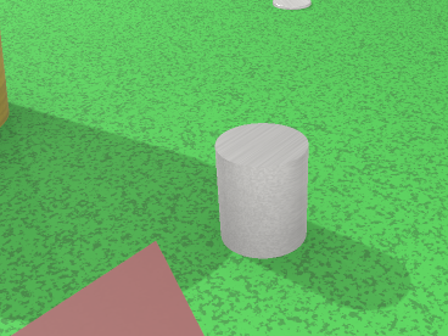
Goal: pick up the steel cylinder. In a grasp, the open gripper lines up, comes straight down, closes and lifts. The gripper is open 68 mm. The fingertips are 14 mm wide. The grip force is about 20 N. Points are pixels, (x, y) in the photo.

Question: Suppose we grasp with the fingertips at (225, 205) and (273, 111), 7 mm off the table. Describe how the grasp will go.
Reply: A finger hits the steel cylinder on the way in.
